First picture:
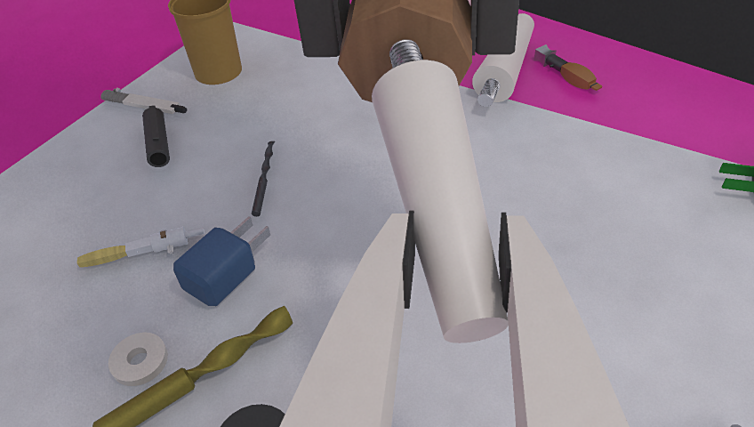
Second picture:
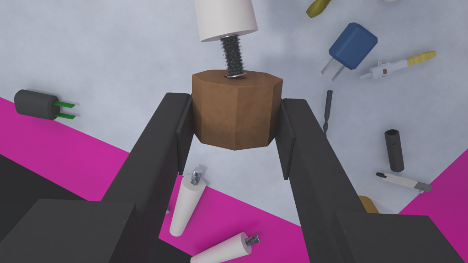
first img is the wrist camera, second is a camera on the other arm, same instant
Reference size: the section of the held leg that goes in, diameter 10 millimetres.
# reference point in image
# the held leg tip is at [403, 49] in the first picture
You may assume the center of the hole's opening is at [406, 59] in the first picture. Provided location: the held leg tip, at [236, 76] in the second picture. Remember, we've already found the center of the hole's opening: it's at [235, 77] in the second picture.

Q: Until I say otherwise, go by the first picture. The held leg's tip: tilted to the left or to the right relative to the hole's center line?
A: left
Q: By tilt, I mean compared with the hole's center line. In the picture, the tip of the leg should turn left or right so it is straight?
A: right
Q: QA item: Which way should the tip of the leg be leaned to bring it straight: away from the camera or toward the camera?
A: The tip should be leaned 5.6° away from the camera.
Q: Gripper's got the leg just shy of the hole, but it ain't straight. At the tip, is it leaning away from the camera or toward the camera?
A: Toward
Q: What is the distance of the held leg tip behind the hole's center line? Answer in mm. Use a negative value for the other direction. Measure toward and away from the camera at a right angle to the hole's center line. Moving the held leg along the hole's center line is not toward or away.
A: -5.0
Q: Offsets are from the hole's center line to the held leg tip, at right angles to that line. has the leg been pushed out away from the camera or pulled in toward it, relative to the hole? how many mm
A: pulled in toward the camera, 5.0 mm
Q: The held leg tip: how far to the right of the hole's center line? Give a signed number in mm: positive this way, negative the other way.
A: -1.3
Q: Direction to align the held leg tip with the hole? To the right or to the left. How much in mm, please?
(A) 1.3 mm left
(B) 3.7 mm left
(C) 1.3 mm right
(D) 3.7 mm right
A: C
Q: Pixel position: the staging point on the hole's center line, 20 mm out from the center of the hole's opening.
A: [402, 100]
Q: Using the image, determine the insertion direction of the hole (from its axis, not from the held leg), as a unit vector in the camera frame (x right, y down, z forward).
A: [0.09, -0.79, 0.60]
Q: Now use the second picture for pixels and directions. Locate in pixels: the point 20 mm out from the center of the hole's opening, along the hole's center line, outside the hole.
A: [237, 34]
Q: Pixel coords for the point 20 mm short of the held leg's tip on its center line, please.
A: [228, 33]
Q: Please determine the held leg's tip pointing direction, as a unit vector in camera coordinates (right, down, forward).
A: [0.19, 0.95, 0.23]
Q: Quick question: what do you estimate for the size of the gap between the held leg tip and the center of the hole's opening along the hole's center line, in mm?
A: 1.5
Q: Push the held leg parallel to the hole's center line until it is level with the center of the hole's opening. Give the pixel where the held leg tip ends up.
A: [236, 79]
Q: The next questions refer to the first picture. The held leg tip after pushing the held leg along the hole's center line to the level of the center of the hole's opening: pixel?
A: [404, 47]
